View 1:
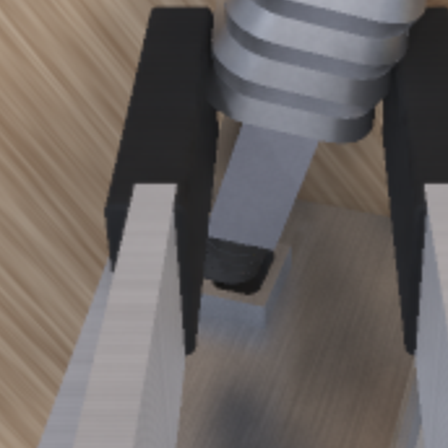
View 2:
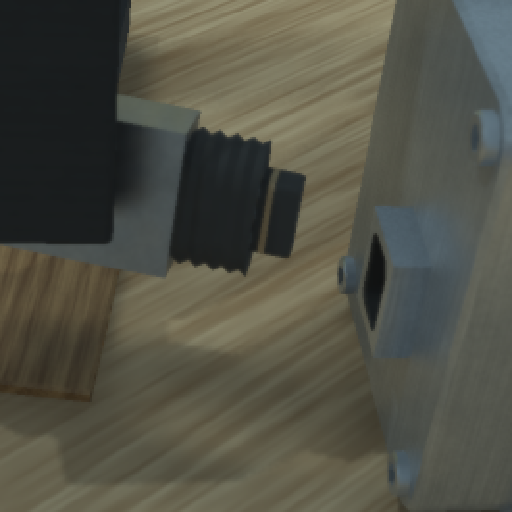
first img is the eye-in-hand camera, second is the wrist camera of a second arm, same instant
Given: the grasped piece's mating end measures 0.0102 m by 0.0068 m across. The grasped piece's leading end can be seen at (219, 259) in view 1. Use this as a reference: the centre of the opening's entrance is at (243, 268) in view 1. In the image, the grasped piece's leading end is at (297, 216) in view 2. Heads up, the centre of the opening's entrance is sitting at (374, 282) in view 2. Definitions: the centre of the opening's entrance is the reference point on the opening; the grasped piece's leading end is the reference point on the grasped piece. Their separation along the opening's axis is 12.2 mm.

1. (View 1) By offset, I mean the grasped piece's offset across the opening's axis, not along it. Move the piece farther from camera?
Yes
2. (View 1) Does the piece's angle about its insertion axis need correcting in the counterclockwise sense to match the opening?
No.
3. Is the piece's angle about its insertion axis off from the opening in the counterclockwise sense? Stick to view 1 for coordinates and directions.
Yes.
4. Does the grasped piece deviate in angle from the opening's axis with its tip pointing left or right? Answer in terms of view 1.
Left
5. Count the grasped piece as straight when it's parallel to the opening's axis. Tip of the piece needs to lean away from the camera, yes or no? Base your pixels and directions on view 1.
No
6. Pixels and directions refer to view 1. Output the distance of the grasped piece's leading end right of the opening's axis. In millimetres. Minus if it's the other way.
-4
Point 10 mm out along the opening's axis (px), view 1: (242, 226)
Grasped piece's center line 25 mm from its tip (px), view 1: (258, 153)
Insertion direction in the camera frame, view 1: [0.00, 0.86, 0.51]
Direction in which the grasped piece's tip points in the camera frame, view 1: [-0.28, 0.77, 0.57]
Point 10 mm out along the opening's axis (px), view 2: (303, 282)
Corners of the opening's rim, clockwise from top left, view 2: (375, 230), (386, 269), (373, 333), (362, 294)
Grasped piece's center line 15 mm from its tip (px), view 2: (186, 194)
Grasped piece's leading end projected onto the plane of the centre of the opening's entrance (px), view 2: (387, 217)
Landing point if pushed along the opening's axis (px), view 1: (222, 311)
